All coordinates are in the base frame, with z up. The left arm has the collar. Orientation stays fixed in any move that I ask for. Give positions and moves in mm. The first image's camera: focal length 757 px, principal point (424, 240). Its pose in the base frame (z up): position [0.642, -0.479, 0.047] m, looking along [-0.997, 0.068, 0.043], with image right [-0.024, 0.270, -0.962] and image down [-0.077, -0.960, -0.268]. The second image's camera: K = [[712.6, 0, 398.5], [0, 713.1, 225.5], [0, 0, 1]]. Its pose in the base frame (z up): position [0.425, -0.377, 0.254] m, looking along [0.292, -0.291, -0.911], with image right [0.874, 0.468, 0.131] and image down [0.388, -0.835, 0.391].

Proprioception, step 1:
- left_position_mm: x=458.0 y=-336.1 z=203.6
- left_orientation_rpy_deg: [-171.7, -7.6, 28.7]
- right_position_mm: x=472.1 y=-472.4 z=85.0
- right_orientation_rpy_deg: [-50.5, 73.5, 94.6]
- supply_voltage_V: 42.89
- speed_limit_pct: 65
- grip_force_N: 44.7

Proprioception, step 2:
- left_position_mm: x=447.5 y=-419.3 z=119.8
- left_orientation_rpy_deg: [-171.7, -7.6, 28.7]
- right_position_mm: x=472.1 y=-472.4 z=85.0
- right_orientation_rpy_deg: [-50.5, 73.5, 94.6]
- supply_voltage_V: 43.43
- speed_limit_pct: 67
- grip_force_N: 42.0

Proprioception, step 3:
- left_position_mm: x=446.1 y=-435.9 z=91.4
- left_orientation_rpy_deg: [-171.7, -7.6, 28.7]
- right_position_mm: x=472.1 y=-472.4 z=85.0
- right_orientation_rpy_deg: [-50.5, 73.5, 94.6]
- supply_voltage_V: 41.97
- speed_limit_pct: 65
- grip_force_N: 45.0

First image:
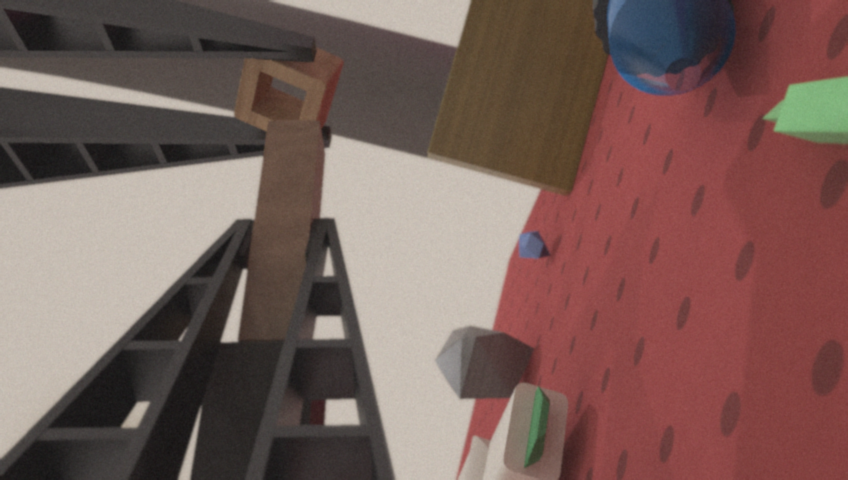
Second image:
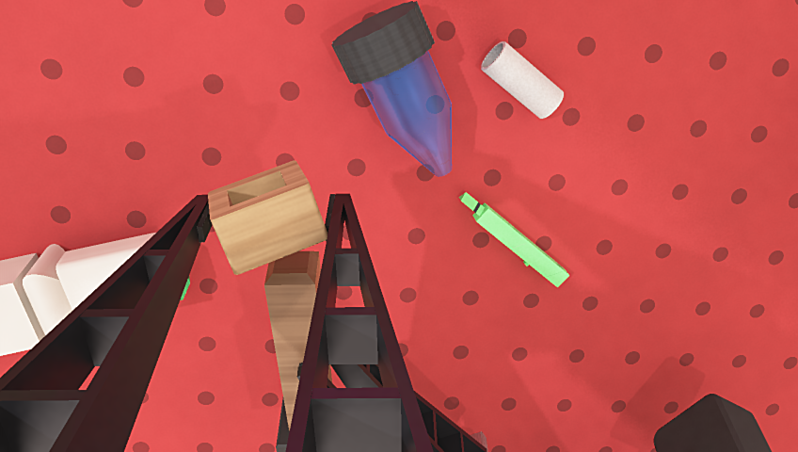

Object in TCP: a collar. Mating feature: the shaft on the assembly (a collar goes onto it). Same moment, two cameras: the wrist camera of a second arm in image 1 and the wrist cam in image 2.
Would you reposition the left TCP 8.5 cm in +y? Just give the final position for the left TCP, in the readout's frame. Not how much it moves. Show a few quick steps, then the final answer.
Now at x=446.1 y=-435.9 z=91.4
Move by x=0.0 y=85.0 z=0.0
x: 446.1 + 0.0 = 446.1
y: -435.9 + 85.0 = -350.9
z: 91.4 + 0.0 = 91.4
=> x=446.1 y=-350.9 z=91.4
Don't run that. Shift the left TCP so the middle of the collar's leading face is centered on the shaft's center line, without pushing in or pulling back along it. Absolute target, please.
x=447.2 y=-433.4 z=85.5
